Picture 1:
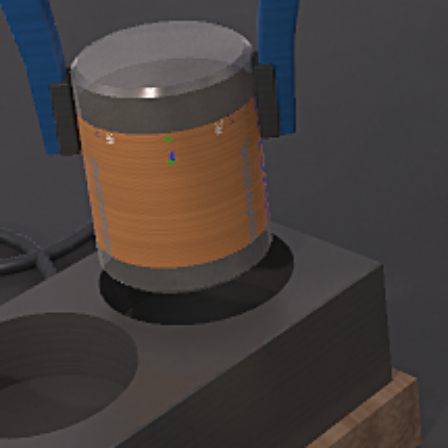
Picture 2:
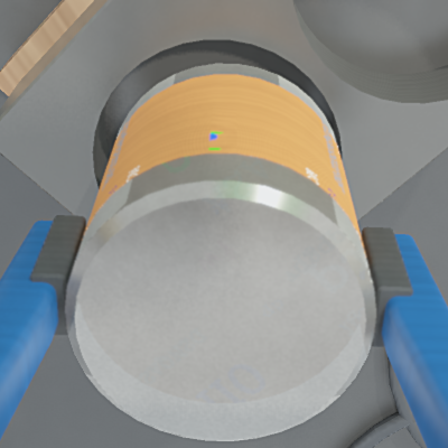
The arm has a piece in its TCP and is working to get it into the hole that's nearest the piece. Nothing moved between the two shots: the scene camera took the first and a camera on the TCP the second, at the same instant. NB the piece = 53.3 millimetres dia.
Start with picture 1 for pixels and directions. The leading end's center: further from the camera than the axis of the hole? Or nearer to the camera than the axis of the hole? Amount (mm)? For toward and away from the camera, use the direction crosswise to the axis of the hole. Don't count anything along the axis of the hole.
1 mm nearer

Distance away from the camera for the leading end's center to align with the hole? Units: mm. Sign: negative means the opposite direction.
1

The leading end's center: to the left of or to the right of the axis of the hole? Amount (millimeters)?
2 mm left

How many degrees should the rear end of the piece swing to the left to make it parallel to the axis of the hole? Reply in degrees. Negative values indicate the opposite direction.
0
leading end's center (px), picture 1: [186, 250]
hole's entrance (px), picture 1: [196, 270]
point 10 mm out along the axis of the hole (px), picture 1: [192, 242]
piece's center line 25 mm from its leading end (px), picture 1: [176, 177]
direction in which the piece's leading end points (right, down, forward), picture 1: [0.10, 0.92, 0.37]
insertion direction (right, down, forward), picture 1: [0.10, 0.92, 0.37]
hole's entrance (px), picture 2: [217, 163]
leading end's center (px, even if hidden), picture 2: [226, 172]
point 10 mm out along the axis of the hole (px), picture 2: [216, 180]
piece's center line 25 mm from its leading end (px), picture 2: [224, 220]
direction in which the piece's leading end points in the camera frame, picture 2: [0.01, -0.50, 0.86]
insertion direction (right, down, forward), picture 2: [0.00, -0.50, 0.86]
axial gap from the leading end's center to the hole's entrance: 8 mm
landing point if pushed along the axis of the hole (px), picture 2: [226, 158]
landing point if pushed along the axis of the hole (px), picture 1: [189, 273]
